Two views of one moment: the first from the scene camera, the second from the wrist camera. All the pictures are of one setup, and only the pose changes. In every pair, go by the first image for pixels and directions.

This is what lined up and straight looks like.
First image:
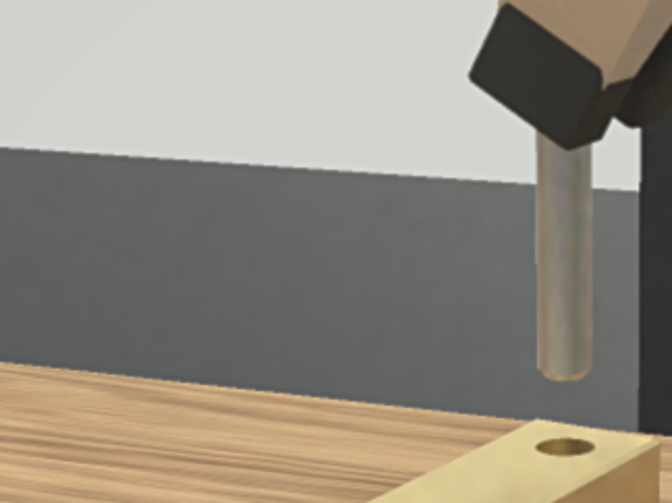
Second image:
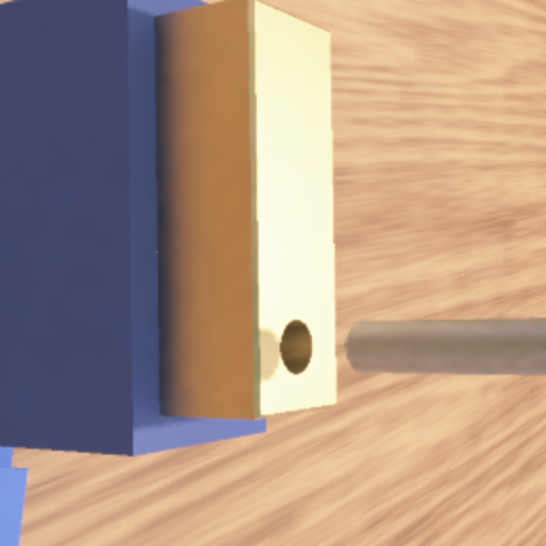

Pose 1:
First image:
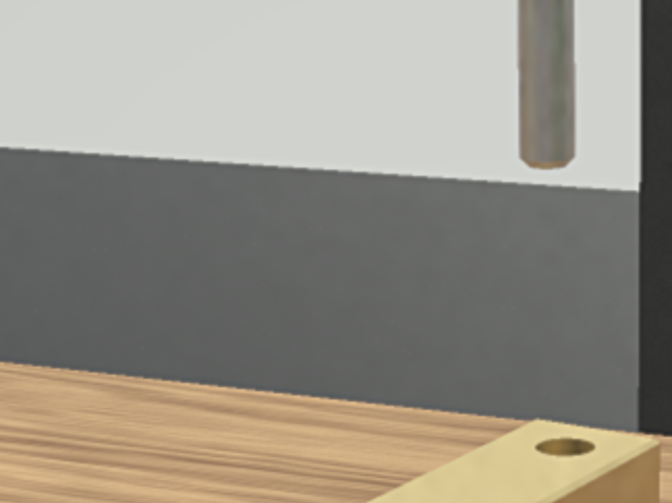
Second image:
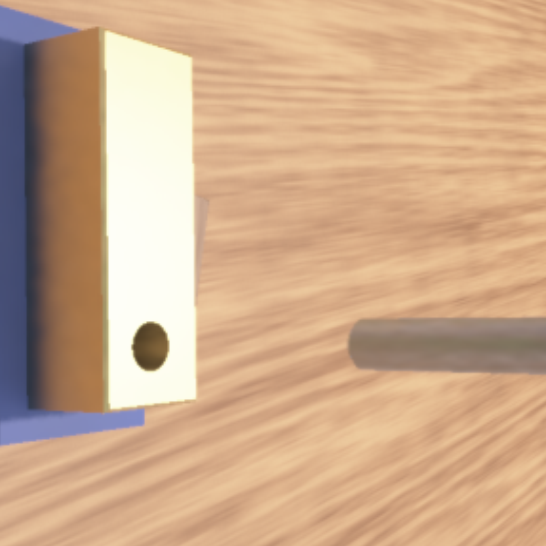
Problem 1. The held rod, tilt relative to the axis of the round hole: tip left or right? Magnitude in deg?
0.0°
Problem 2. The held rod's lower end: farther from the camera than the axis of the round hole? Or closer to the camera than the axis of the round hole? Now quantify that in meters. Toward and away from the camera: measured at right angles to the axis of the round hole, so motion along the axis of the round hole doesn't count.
farther, 0.0010 m
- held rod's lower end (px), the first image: (547, 165)
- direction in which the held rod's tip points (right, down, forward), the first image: [0.02, 0.95, 0.31]
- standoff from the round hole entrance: 0.0399 m

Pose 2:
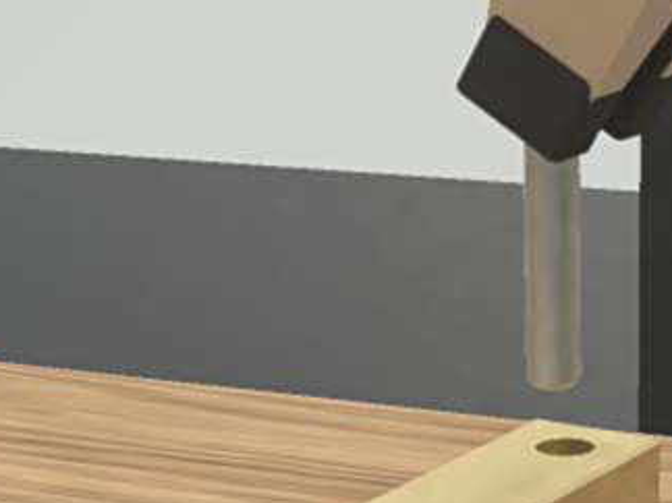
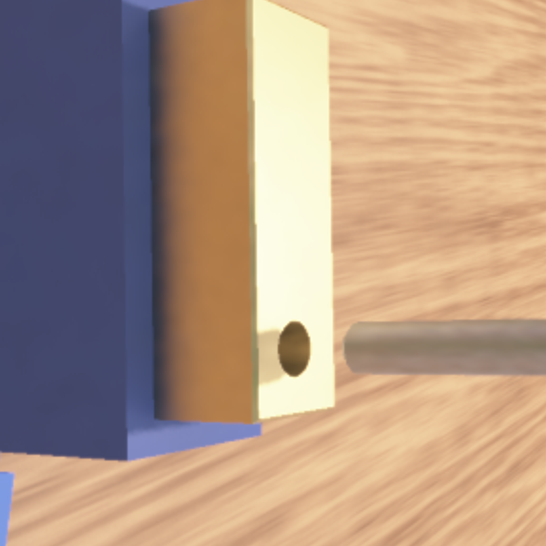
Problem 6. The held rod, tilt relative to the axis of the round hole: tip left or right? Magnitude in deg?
right, 0.1°
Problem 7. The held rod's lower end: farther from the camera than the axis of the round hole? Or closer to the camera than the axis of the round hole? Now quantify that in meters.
farther, 0.0009 m
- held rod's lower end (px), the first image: (554, 385)
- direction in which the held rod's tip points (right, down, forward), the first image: [0.02, 0.95, 0.32]
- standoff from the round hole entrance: 0.0088 m
